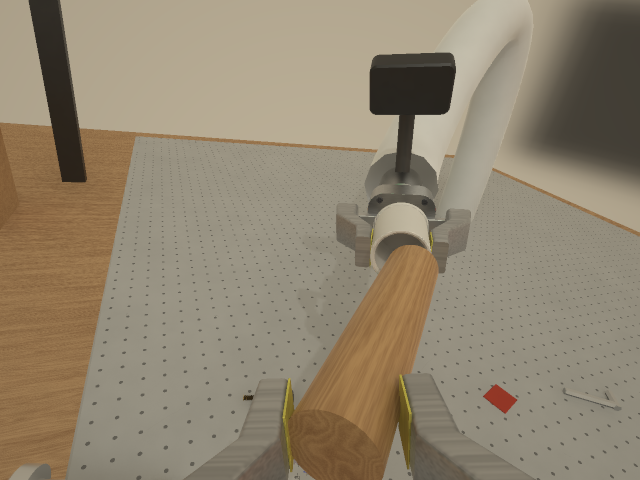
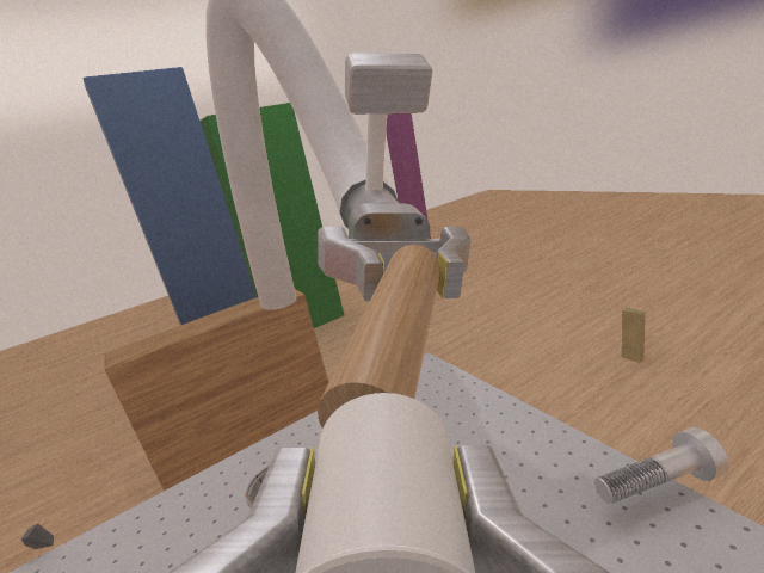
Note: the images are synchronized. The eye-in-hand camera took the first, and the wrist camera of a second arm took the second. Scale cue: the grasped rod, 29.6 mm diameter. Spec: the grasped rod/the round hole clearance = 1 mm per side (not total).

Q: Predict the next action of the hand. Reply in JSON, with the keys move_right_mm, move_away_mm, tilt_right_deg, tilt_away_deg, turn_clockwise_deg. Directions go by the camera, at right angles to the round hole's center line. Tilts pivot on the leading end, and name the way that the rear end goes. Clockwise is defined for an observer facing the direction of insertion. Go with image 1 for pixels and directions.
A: {"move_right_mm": -6.6, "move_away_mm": -1.2, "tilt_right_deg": 11, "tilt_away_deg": 4, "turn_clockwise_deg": 0}
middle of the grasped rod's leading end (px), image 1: (412, 268)
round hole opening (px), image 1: (400, 258)
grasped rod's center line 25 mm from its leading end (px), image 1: (403, 287)
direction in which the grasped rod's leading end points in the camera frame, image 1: [0.39, -0.35, 0.85]
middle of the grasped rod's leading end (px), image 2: (362, 420)
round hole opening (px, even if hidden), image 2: (383, 445)
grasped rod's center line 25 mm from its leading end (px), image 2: (378, 374)
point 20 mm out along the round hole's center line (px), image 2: (383, 402)
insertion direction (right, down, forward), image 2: [0.01, 0.38, -0.93]
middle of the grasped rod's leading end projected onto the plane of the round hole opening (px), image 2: (360, 446)
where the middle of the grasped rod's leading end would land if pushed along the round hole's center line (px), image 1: (411, 259)
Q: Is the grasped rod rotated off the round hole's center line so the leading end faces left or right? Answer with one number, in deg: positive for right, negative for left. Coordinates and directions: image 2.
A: -11
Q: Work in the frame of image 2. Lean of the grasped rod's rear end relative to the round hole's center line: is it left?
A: no
